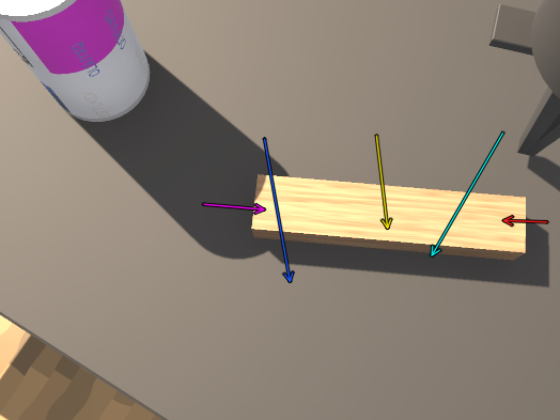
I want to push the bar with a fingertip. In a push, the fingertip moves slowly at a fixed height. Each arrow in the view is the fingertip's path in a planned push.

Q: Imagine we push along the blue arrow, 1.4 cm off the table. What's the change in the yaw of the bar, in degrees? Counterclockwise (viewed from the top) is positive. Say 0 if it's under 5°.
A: 38
